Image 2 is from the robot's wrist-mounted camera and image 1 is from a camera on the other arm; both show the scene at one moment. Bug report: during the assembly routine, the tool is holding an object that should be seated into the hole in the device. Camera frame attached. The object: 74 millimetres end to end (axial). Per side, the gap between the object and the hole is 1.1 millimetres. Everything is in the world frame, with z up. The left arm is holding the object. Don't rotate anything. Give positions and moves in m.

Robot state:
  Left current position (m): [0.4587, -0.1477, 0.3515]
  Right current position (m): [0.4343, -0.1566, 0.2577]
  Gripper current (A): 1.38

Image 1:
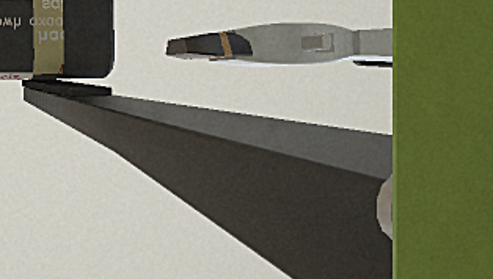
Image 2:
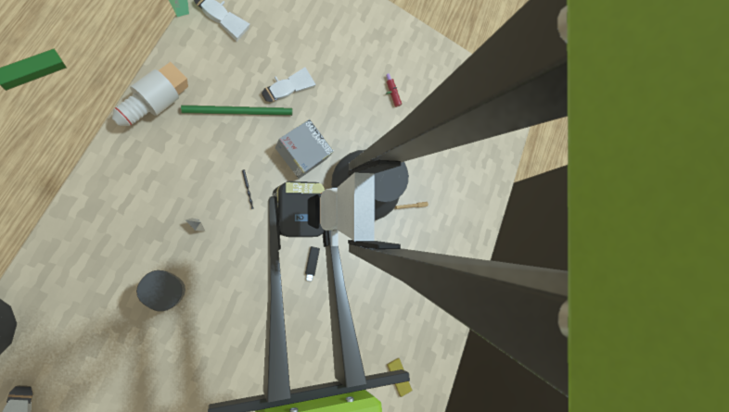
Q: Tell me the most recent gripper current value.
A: 1.38 A
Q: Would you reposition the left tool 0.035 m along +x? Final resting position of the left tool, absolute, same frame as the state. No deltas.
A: [0.4937, -0.1477, 0.3515]
